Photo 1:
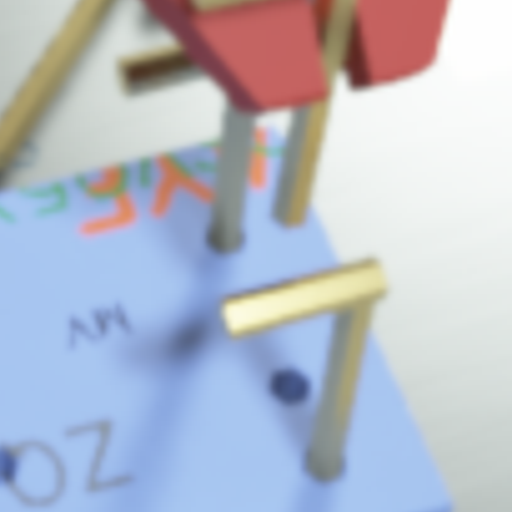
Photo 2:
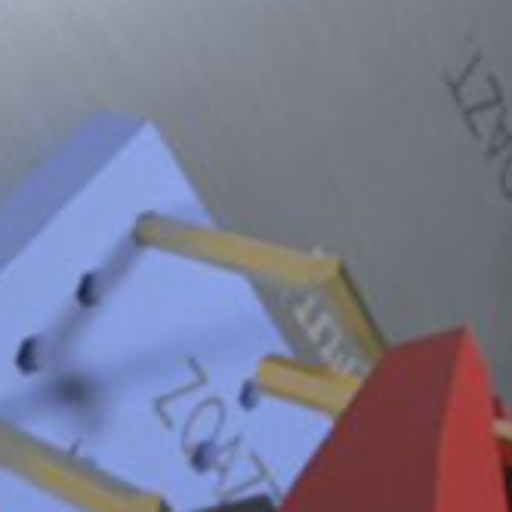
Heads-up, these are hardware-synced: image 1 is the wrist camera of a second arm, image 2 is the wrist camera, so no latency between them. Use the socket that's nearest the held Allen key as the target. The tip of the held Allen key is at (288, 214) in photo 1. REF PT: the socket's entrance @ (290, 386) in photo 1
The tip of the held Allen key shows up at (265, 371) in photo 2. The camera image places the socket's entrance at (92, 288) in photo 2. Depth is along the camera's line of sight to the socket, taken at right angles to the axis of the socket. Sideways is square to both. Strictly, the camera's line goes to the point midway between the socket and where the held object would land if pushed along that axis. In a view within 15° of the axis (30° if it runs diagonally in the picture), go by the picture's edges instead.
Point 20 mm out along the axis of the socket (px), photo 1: (306, 289)
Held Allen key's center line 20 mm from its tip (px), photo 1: (313, 99)
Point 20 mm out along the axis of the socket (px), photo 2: (186, 321)
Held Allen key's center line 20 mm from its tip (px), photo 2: (389, 411)
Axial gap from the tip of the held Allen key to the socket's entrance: 33.9 mm
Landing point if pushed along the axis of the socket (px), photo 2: (96, 309)
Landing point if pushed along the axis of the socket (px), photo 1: (263, 384)

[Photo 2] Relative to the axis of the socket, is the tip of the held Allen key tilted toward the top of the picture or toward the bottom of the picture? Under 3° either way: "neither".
neither

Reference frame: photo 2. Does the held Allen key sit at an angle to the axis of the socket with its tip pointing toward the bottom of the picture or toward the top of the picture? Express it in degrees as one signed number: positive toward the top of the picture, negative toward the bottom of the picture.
-2

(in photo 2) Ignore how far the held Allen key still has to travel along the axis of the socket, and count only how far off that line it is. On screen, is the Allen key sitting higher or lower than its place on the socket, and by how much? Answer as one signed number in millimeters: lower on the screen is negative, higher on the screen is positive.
-2.3 mm

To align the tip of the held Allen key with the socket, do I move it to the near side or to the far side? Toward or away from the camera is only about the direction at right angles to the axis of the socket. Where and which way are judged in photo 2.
Near side

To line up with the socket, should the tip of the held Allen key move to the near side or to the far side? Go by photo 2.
Near side
